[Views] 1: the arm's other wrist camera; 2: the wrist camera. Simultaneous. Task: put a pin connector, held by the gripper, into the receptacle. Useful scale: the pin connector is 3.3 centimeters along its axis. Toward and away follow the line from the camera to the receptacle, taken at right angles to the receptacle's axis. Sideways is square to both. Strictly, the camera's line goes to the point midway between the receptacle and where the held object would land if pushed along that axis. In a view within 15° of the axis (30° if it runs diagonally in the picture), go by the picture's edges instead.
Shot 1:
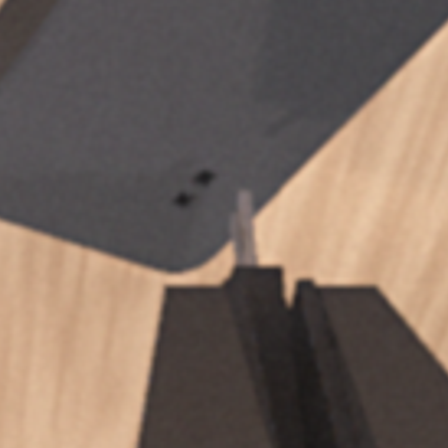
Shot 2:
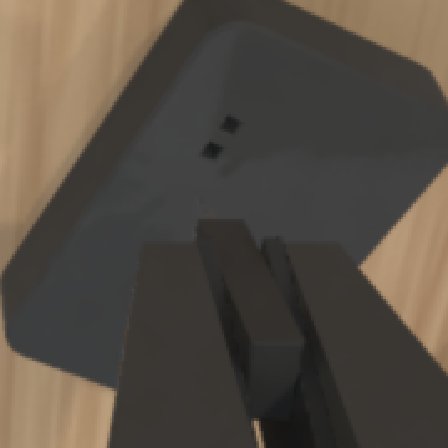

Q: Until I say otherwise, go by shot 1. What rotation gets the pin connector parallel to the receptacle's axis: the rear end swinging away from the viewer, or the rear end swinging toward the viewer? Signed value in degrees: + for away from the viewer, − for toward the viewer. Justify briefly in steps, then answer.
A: If it were straight, the pin connector would be seen about 49° from end-on
It's seen about 59° from end-on
Its rear end leans 59 - 49 = 10° away from the viewer, so its tip points toward the viewer
Final answer: -10
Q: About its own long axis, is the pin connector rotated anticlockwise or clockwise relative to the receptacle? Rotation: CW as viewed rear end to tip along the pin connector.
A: Anticlockwise
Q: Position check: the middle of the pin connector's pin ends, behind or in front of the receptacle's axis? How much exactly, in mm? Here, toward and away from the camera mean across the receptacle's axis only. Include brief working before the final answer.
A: Shot 1: tip at (240,205), receptacle at (194,190)
Shot 2: tip at (199,217), receptacle at (221,139)
Let g be the gap along the axis, d the offset away from shot 1's camera, and s the offset to the right in shot 1
s ≈ 3.9 mm
In shot 1 it looks 2.1 mm out along the axis: 0.75 g + 0.66 d - 0.01 s = 2.1
In shot 2 it looks 7.0 mm out along the axis: 0.57 g - 0.81 d - 0.11 s = 7.0
Solving: g = 6.7 mm, d = -4.4 mm
Final answer: 4.4 mm in front
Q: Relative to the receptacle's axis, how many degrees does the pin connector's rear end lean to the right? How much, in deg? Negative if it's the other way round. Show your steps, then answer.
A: Tip at (240,205)
10 mm back along its center line: (249,299)
If it were straight, that would be at (254,288)
The difference has a component of 5.7 px to the left
At about 11.41 px/mm, that's 5.7 / 11.41 = 0.5 mm
Its rear end leans asin(0.5 / 10) = 3° that way, so its tip points to the right
Final answer: -3
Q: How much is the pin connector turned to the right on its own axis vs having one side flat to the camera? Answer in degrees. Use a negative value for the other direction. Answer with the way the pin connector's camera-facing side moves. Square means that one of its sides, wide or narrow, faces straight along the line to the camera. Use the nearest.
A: 14
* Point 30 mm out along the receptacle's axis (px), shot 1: (232,444)
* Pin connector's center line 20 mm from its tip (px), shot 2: (240,310)
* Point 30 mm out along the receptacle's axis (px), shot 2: (279,320)
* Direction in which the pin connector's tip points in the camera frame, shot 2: [0.00, -0.51, 0.86]
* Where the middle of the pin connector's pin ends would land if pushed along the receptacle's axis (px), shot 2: (189,180)
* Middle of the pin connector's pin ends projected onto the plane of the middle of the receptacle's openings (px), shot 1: (231,152)
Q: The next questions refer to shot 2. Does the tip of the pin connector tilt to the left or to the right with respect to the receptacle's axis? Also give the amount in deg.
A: 4° left
